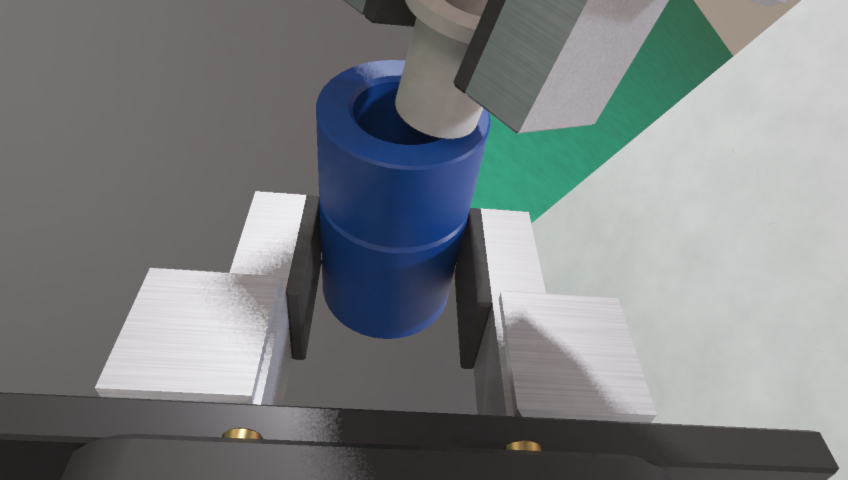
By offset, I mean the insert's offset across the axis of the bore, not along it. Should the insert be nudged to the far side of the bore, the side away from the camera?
Yes

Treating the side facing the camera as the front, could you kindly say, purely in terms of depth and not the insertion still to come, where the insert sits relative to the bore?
In front of it

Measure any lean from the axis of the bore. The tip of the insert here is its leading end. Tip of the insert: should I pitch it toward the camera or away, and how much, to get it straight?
Away, 2°

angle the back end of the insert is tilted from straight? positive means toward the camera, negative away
-2°

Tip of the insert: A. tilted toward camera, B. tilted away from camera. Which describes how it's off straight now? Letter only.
A

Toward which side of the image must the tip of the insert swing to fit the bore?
Right

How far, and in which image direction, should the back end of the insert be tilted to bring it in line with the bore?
8° to the left

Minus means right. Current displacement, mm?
-5 mm

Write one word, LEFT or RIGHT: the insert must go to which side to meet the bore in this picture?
LEFT
